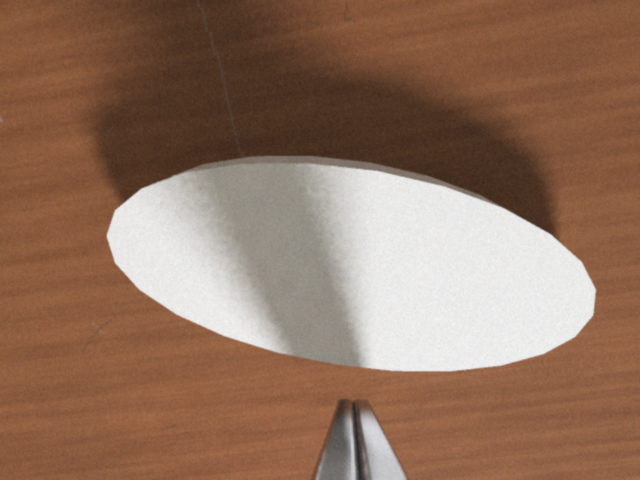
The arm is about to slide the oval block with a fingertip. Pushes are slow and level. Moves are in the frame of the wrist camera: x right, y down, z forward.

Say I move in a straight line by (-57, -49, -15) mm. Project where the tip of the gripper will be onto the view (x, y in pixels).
(178, 279)

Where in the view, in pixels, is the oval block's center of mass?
(353, 264)

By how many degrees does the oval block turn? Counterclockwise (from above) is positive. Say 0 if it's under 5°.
-12

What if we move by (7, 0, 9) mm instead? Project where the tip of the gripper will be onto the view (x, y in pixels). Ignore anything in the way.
(368, 400)

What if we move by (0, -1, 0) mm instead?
(352, 407)

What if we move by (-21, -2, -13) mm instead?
(290, 423)

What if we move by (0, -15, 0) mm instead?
(352, 367)

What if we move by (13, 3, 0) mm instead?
(388, 418)
